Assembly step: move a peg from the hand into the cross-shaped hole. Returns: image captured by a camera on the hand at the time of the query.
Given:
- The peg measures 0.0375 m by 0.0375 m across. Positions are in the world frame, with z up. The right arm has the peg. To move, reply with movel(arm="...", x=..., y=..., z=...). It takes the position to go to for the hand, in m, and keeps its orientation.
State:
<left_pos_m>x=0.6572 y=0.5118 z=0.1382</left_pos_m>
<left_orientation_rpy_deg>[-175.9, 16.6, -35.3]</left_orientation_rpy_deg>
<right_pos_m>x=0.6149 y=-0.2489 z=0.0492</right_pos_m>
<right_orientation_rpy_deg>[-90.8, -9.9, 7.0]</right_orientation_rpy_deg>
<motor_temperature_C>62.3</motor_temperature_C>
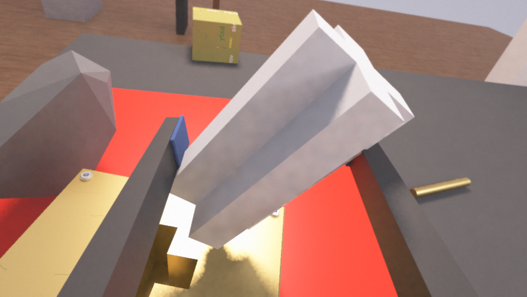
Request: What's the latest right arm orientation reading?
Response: [-90.8, -9.9, 7.0]
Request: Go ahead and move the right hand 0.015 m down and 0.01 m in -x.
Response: movel(arm="right", x=0.6049, y=-0.2489, z=0.0342)
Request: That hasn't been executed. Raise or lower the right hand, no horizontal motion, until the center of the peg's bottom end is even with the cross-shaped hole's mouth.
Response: movel(arm="right", x=0.6149, y=-0.2489, z=0.0247)
